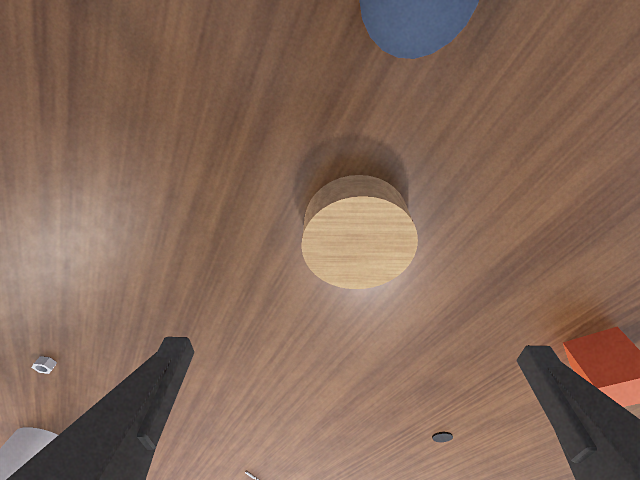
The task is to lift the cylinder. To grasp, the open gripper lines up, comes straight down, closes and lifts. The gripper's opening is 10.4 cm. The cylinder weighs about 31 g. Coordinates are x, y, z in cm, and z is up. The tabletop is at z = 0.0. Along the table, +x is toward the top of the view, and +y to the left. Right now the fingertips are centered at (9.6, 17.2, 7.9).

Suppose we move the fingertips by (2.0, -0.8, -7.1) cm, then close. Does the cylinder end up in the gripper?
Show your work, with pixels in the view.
Open fingertips: (254, 189) and (477, 192)
Their height above the table: 0.9 cm
Way in: clear.
The fingers overlap it by 1.3 cm from their tips.
They meet a corner or a slope.
That's too steep for friction to hold.
Answer: No.

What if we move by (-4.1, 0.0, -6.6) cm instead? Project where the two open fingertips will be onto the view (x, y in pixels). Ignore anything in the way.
(251, 289) and (433, 292)

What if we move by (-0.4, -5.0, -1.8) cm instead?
(346, 311) and (628, 318)

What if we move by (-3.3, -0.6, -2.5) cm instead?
(245, 340) and (477, 346)

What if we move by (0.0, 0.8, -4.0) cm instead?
(208, 263) and (452, 268)

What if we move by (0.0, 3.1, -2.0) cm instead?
(129, 297) and (406, 303)

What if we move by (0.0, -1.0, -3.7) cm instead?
(249, 269) and (499, 274)
